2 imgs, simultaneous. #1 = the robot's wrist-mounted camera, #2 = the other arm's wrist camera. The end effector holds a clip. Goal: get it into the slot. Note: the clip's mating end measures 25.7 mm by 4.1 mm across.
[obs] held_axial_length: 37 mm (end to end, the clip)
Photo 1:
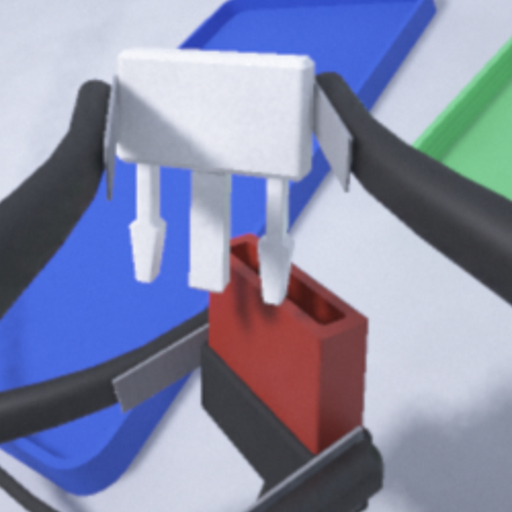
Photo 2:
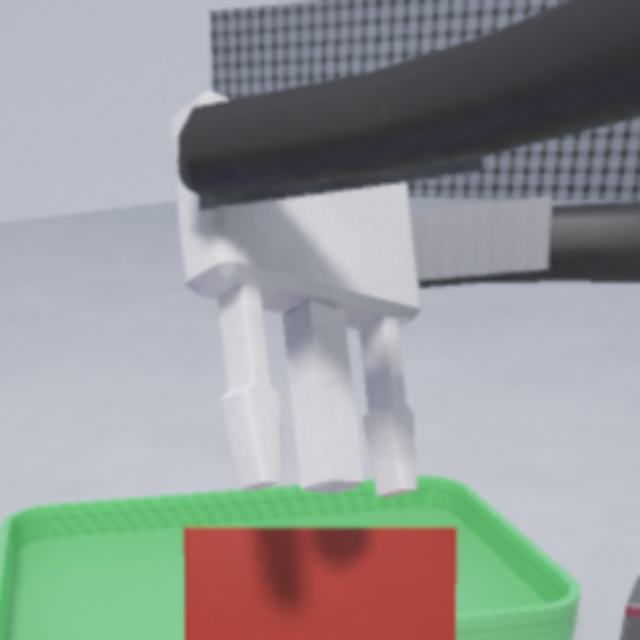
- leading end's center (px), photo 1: (209, 286)
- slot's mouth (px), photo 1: (281, 279)
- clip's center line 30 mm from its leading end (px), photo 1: (213, 96)
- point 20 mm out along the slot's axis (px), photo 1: (283, 167)
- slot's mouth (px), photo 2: (317, 528)
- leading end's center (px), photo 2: (332, 489)
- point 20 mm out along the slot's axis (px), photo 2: (318, 356)
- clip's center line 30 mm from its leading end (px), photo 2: (301, 204)
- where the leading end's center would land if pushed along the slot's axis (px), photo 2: (332, 522)
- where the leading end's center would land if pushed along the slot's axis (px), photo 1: (209, 306)

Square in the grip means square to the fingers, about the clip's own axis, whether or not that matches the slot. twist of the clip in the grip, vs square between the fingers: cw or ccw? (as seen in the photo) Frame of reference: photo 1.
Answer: cw

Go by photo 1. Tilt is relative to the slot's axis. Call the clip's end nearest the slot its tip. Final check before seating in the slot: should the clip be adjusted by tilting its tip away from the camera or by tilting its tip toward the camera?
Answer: It should be adjusted by tilting its tip 8° away from the camera.

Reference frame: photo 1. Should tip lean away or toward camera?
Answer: away

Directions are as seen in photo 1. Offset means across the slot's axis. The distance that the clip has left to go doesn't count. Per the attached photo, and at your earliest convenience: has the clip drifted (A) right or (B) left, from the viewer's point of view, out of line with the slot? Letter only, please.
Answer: B

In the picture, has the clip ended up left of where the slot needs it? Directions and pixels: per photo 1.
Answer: Yes

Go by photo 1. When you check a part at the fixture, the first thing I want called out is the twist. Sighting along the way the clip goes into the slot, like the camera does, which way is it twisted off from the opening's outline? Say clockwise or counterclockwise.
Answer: counterclockwise

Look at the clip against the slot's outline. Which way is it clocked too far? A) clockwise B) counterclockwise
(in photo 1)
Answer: B

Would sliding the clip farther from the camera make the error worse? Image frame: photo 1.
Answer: No

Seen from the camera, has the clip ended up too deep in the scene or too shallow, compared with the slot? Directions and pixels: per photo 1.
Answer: Too shallow

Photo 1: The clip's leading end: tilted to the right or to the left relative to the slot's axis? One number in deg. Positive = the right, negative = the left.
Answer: -1

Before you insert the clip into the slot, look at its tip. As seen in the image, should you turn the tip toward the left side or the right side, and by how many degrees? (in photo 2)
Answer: The left side, 7 degrees

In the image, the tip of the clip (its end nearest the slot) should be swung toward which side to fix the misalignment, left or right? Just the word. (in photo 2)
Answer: left

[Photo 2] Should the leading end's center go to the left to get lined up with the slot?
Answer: yes

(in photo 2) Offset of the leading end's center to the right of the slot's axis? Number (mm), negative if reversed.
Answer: 1.7
